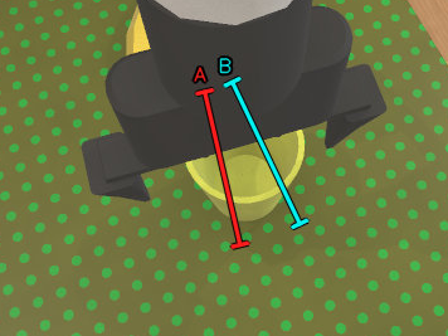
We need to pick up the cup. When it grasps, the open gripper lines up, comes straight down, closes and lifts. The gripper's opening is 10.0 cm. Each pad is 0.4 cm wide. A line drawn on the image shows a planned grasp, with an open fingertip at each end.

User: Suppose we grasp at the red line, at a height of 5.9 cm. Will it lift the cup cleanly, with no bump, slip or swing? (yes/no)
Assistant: yes
